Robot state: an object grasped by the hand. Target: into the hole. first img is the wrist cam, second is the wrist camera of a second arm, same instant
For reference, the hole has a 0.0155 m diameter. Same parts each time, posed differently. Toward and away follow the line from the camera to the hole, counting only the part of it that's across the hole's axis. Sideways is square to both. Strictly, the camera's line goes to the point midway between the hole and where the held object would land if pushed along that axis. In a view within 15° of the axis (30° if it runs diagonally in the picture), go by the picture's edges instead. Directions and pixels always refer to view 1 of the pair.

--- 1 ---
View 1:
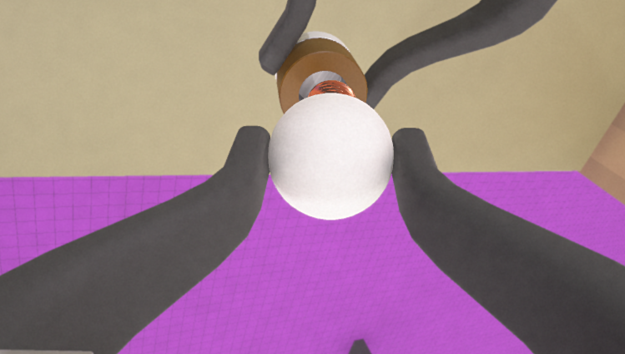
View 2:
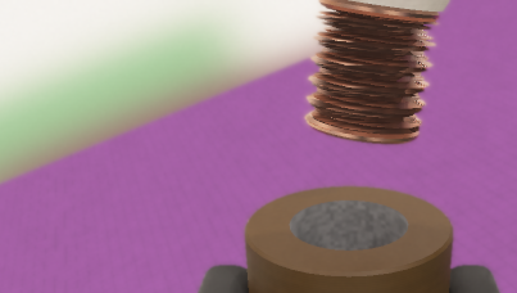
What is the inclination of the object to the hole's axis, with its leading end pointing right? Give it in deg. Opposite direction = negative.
9

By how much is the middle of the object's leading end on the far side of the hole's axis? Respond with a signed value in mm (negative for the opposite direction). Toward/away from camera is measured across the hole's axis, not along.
-2.8
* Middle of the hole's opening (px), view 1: [324, 95]

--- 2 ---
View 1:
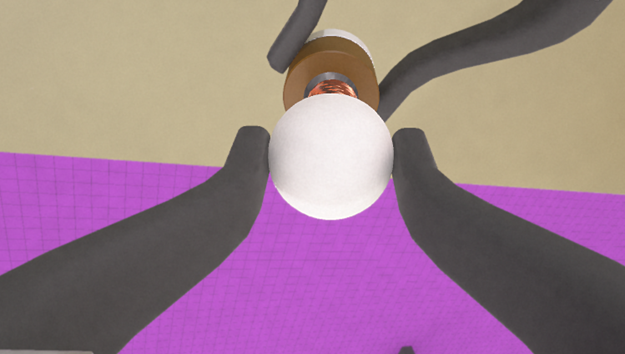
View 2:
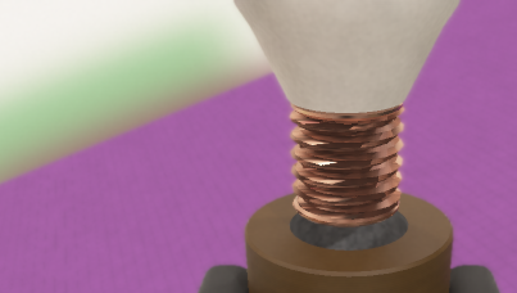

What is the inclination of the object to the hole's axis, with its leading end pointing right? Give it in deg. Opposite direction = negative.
0

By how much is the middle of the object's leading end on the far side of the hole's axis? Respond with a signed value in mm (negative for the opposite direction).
-0.1
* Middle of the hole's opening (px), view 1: [330, 98]

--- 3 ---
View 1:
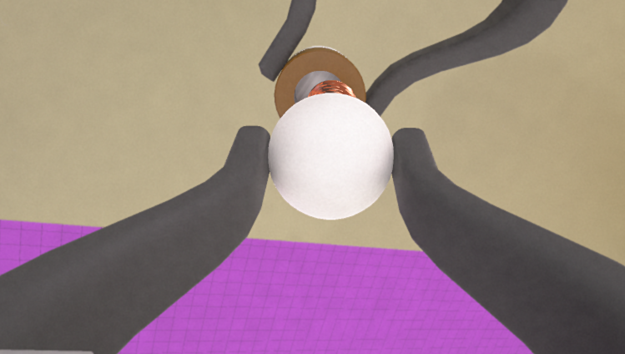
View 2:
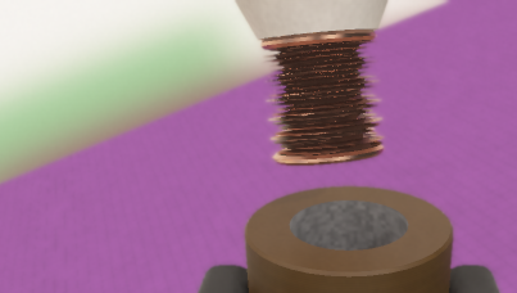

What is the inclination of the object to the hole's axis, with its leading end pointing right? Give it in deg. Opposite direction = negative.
3

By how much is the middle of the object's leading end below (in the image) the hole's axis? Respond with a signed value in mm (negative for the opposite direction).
0.0
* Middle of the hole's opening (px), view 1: [320, 97]
